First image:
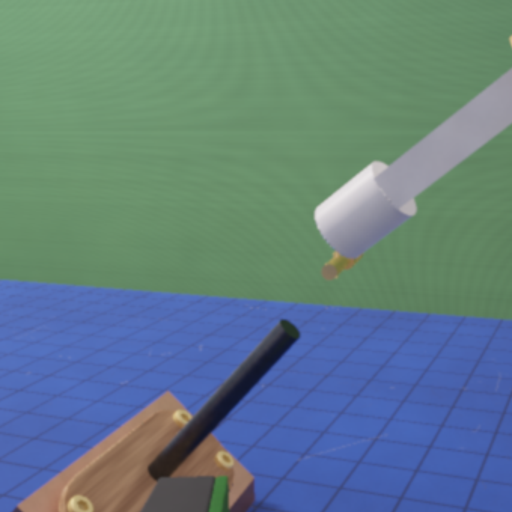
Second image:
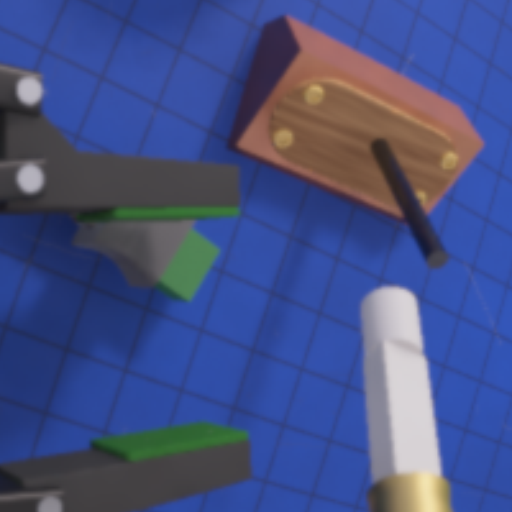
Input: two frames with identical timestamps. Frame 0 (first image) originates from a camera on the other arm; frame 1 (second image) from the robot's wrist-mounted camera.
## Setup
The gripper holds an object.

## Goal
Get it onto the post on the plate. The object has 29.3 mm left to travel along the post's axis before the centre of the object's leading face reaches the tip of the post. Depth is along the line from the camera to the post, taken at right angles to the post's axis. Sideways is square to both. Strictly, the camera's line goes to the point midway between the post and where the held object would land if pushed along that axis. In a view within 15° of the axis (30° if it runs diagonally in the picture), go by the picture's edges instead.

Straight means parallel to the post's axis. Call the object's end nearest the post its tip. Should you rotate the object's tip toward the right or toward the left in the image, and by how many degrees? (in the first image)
Toward the right, 9.3°

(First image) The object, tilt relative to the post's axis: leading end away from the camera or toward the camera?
Away

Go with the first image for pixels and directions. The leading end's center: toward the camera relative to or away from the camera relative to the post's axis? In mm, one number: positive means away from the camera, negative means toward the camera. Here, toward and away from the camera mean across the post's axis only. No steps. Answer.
-27

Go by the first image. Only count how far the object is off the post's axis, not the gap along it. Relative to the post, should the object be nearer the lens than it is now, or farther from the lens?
Farther
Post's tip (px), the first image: [290, 328]
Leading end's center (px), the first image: [336, 232]
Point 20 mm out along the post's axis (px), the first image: [357, 256]
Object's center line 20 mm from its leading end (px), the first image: [437, 154]
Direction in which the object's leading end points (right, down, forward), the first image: [-0.69, 0.56, 0.45]
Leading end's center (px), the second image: [388, 305]
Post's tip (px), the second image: [437, 260]
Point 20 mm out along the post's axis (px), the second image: [469, 324]
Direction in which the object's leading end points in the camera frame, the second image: [-0.04, -0.73, 0.69]
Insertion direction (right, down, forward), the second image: [-0.25, -0.66, 0.71]
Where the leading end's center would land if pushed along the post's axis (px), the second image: [345, 205]
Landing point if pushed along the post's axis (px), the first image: [222, 360]
